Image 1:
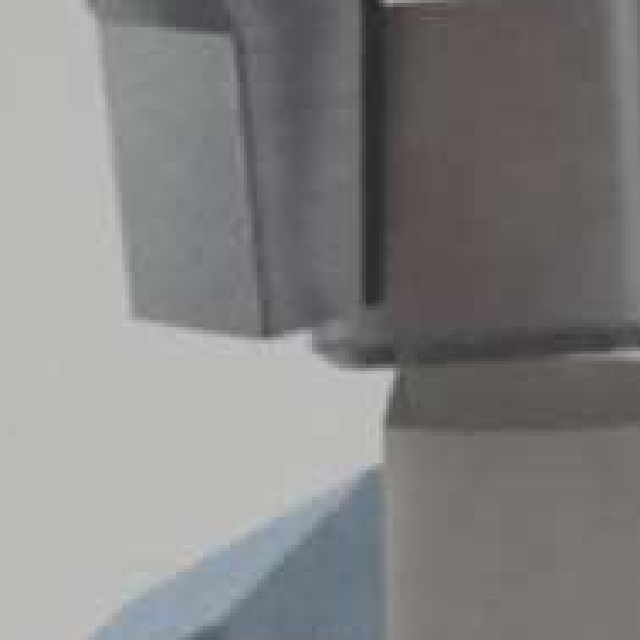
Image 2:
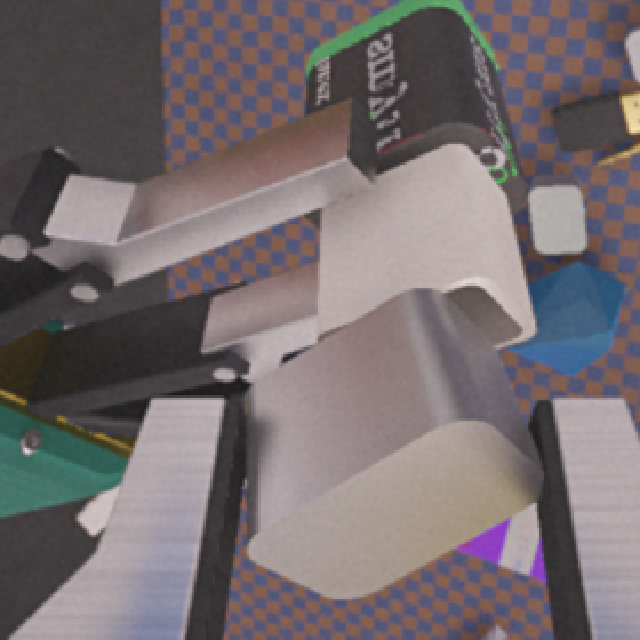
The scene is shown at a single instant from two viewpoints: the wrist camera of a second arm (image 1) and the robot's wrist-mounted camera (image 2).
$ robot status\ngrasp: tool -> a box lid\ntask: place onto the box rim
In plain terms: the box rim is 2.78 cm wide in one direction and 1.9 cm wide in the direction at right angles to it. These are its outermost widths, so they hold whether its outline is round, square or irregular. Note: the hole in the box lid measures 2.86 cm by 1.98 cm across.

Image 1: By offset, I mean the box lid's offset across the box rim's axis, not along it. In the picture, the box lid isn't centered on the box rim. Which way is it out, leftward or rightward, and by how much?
Leftward, 1.6 mm
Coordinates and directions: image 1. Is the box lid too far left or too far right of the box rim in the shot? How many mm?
Left, 1.6 mm
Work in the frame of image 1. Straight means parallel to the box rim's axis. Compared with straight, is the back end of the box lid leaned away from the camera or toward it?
Away from the camera
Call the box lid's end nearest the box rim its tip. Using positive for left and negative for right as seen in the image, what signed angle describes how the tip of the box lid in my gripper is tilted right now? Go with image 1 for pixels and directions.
-4°
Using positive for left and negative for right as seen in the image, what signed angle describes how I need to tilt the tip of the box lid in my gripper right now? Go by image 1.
4°
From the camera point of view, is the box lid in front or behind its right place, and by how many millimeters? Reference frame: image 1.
In front, 8.1 mm
